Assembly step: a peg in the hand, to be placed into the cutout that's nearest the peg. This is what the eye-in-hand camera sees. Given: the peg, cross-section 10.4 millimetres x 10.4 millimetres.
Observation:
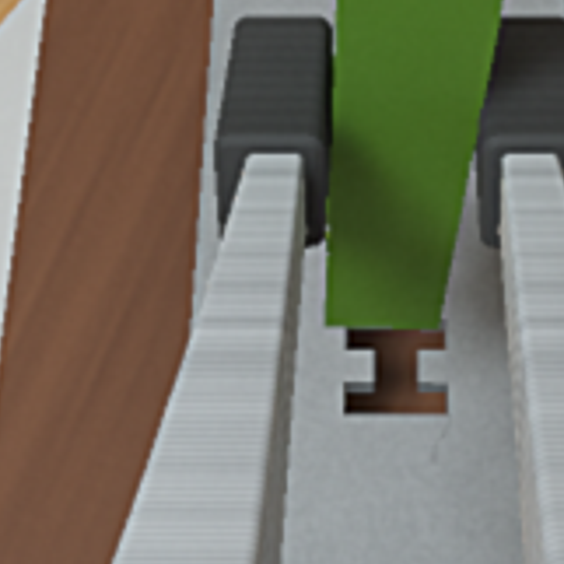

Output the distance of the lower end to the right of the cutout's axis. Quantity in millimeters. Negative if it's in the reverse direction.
-1.7
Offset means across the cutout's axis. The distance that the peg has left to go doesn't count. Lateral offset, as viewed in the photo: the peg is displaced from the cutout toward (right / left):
Left
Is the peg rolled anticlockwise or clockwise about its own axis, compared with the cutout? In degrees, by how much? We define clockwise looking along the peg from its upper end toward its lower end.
0°
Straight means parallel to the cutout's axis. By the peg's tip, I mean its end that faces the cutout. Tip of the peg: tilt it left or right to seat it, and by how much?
Right by 2°
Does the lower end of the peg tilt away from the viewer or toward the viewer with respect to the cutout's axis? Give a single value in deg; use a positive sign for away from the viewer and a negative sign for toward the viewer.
1
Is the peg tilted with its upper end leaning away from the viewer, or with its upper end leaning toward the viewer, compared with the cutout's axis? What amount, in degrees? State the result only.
toward, 1°
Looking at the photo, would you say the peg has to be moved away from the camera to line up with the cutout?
Yes
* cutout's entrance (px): (395, 366)
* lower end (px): (382, 275)
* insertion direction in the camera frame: [-0.02, 0.52, 0.86]
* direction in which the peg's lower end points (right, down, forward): [-0.06, 0.49, 0.87]
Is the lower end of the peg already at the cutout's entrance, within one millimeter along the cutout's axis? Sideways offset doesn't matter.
no
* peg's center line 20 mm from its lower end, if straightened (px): (384, 170)
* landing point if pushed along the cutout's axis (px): (379, 390)
